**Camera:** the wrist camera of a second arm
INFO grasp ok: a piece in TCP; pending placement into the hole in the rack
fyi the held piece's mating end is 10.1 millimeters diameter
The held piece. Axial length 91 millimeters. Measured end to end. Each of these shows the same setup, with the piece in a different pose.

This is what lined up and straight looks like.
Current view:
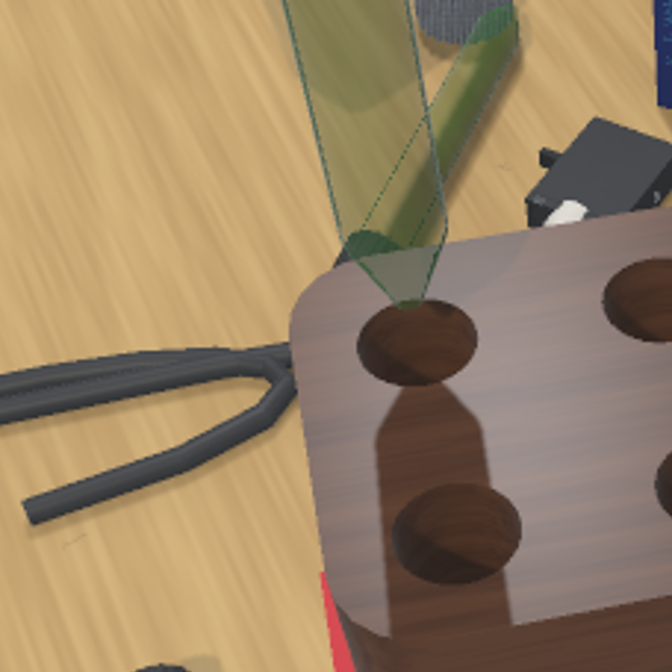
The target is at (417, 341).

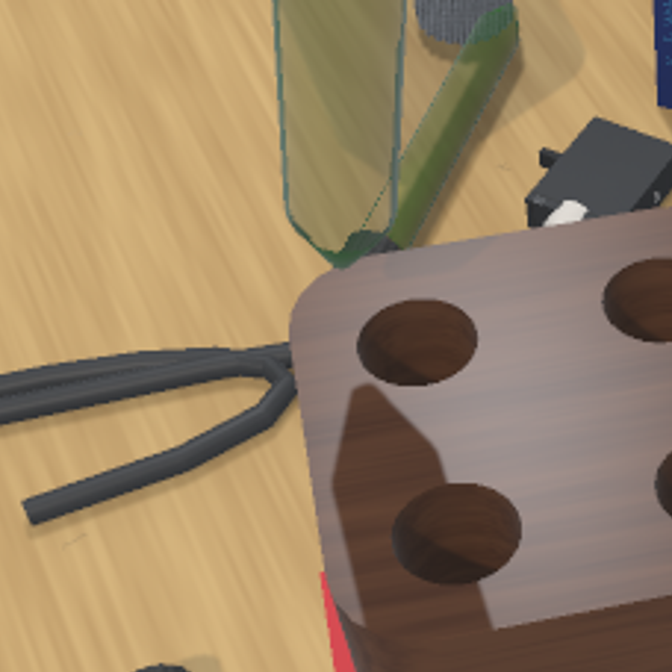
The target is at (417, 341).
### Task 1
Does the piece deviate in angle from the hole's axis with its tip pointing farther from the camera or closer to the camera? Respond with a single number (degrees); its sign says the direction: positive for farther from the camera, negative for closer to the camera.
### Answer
17
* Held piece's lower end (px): (341, 257)
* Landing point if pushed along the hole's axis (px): (358, 329)

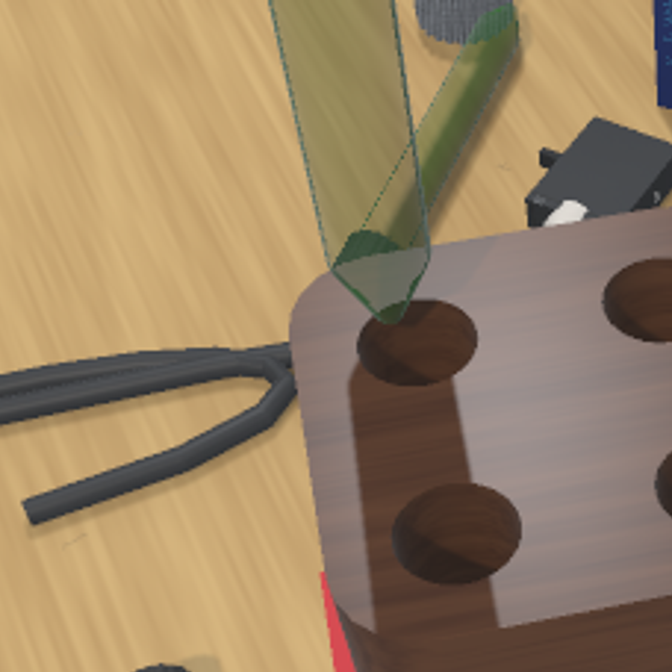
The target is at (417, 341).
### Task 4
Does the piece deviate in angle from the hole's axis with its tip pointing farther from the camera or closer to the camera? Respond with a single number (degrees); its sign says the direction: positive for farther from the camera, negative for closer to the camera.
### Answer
5
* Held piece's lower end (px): (390, 314)
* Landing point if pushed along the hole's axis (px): (390, 316)

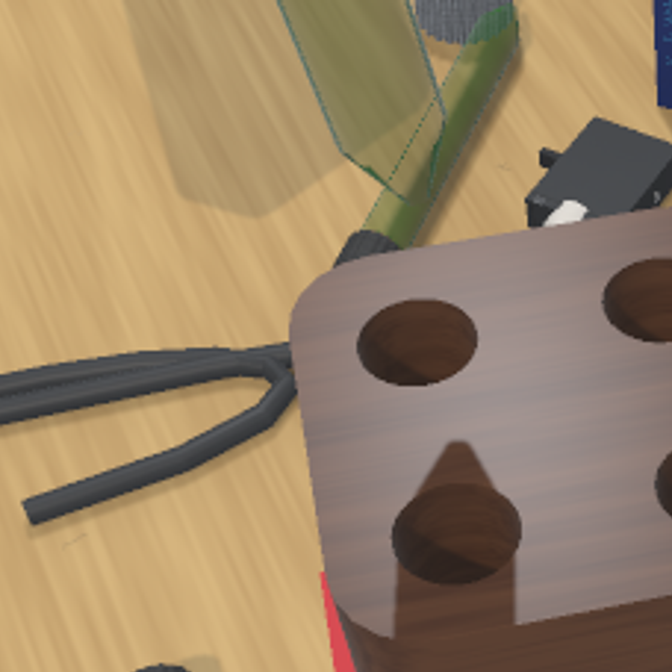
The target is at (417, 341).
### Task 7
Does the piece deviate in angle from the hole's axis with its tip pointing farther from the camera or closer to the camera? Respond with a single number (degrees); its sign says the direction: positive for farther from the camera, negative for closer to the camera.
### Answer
6
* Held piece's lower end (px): (416, 195)
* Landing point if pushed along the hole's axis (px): (442, 332)

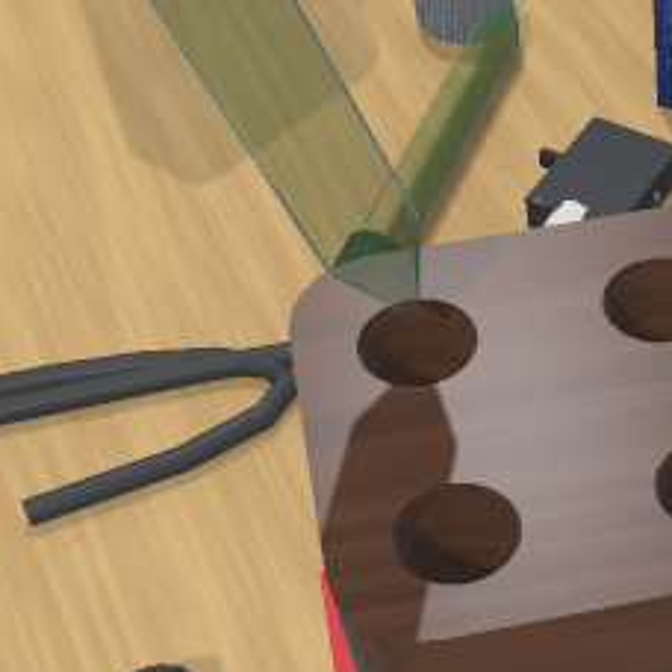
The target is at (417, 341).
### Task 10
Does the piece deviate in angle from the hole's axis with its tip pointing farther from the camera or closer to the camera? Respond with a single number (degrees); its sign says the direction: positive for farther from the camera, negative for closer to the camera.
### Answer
2
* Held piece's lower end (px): (407, 301)
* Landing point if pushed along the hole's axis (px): (416, 340)

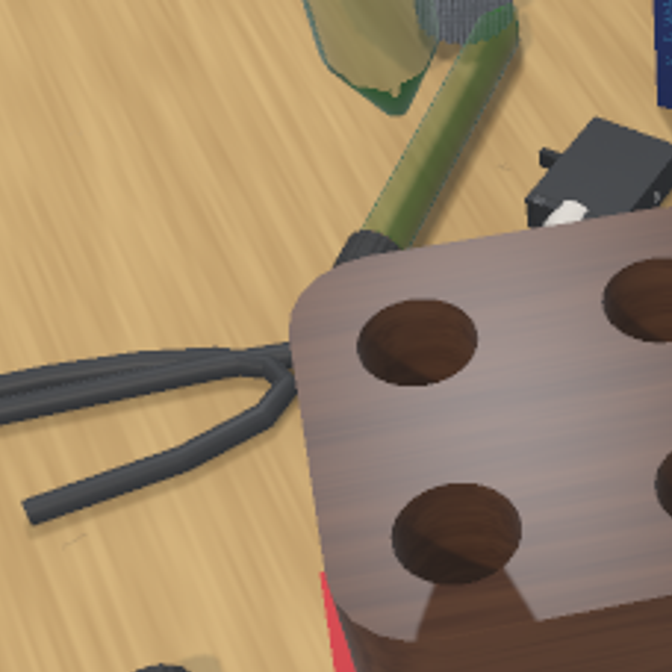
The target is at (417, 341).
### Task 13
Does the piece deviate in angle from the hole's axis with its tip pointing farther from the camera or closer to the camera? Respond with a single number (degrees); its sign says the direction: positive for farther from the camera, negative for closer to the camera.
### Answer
16
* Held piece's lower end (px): (395, 104)
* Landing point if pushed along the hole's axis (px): (440, 335)

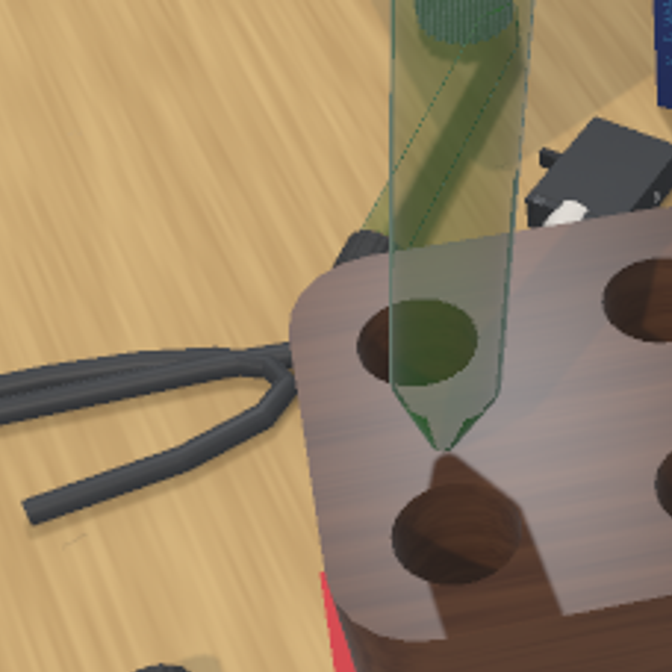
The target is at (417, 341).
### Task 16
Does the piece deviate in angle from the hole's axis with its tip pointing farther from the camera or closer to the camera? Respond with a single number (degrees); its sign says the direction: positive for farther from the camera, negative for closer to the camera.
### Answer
4
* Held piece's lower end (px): (442, 441)
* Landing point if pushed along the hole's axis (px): (444, 452)
